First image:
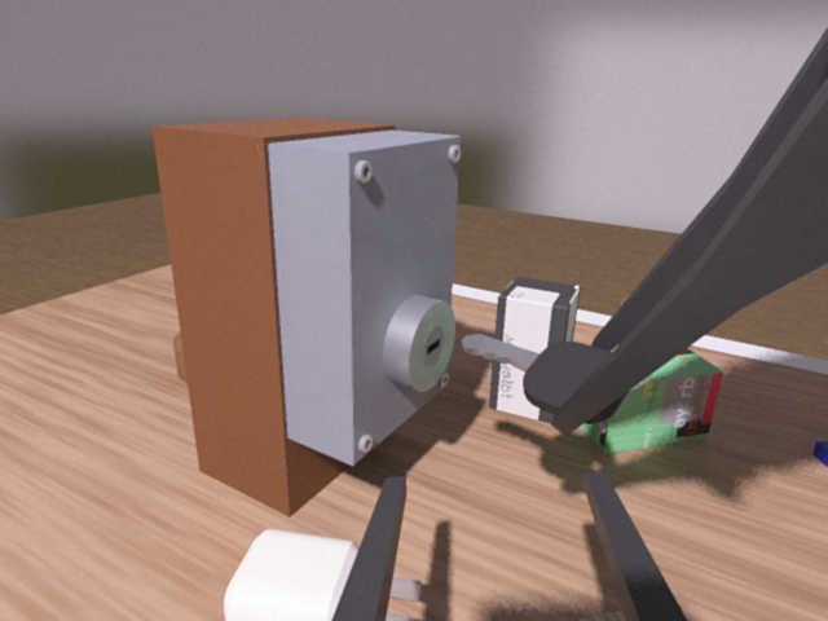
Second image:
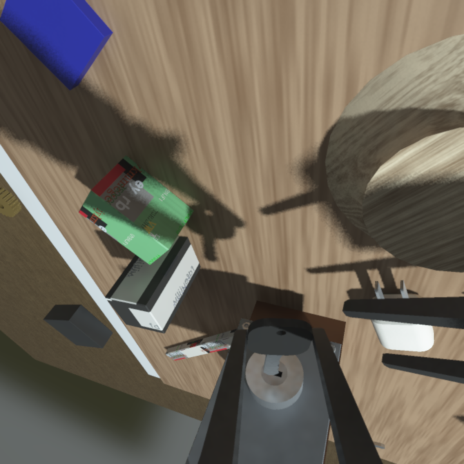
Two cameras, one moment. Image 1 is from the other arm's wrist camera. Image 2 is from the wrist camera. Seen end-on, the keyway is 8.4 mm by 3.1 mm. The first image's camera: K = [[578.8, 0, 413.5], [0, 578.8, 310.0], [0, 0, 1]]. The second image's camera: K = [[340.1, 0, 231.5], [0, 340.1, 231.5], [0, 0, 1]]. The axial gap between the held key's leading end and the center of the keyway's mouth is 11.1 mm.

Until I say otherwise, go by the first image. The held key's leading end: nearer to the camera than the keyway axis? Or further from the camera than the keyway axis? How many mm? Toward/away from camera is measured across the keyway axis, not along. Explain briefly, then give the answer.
The first image: tip at (464, 341), keyway at (433, 346)
The second image: tip at (271, 372), keyway at (274, 372)
Let g be the gap along the axis, d the offset away from the first image's camera, and s the offset downward in the first image
s ≈ -4.4 mm
In the first image it looks 8.9 mm out along the axis: 0.9 g + 0.43 d + 0.01 s = 8.9
In the second image it looks -1.6 mm across the axis (right is positive): -0.68 d + 0.73 s = -1.6
Solving: g = 11.1 mm, d = -2.4 mm
=> Nearer, 2.4 mm
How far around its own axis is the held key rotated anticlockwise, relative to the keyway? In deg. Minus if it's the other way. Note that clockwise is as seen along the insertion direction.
18
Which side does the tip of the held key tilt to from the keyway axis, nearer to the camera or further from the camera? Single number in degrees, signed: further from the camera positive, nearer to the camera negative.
7
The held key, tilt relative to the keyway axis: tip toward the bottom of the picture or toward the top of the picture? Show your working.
Tip at (464, 341)
50 mm back along its center line: (619, 394)
If it were straight, that would be at (627, 384)
The difference has a component of 11.4 px toward the bottom of the picture
At about 3.7 px/mm, that's 11.4 / 3.7 = 3.1 mm
Its rear end leans asin(3.1 / 50) = 4° that way, so its tip points toward the top of the picture
=> Up
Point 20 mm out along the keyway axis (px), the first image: (489, 362)
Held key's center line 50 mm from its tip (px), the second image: (282, 323)
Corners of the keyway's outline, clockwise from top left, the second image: (267, 367), (282, 372), (281, 377), (265, 372)
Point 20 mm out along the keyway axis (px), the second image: (272, 355)
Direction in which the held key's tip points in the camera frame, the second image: [0.00, 0.69, 0.73]
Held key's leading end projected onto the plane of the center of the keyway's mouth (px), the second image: (271, 381)
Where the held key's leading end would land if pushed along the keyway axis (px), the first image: (434, 332)
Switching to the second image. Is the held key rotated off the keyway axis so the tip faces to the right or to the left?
Left
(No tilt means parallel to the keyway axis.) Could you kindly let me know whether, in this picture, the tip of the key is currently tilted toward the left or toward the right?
The tip is tilted toward the left.
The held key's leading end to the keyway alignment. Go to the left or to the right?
Right
